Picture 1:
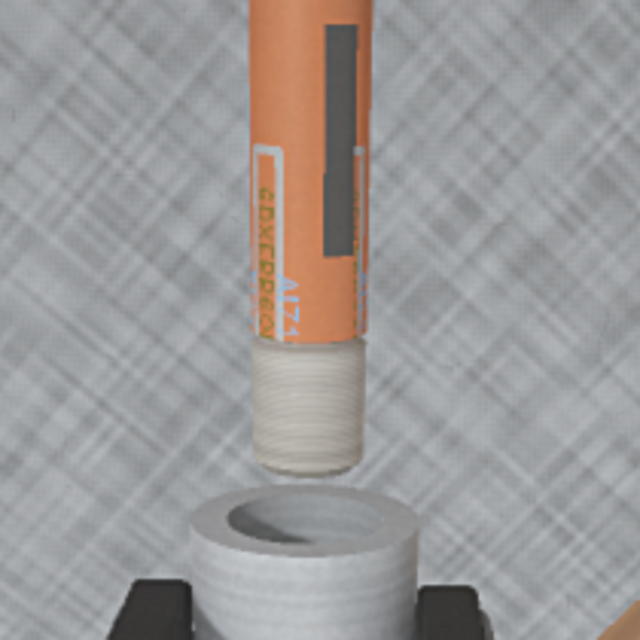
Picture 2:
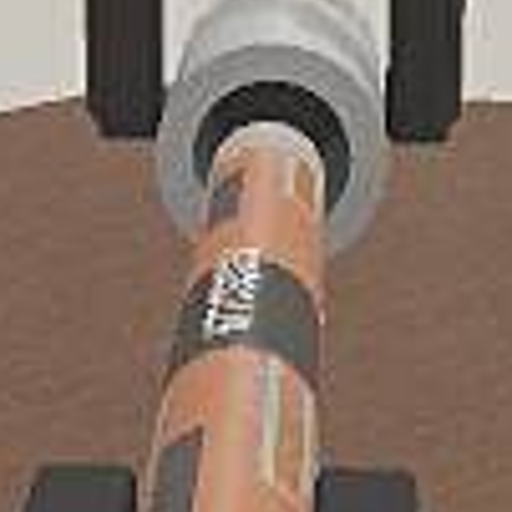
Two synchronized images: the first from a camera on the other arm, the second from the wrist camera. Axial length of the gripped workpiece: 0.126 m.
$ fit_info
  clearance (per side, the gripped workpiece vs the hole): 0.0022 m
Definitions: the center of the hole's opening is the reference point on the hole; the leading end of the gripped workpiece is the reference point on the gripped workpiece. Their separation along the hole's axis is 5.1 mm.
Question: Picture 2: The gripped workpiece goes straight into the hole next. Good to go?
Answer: Yes. It's lined up and straight, so slide it straight in.
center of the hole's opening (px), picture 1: (305, 518)
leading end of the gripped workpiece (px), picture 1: (308, 465)
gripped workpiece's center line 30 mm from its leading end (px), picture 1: (310, 126)
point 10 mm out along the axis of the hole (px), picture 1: (305, 414)
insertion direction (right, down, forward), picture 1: [-0.02, 0.91, 0.42]
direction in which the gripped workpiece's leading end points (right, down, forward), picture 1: [-0.02, 0.91, 0.42]
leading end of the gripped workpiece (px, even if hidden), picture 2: (267, 176)
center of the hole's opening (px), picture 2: (271, 159)
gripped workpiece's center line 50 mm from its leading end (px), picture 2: (250, 319)
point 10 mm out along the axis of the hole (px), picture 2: (268, 182)
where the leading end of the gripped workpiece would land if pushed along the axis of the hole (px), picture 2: (268, 165)
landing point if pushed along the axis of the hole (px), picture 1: (308, 516)

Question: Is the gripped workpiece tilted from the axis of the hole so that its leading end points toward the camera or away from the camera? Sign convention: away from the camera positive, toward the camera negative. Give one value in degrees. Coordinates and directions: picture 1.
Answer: 0
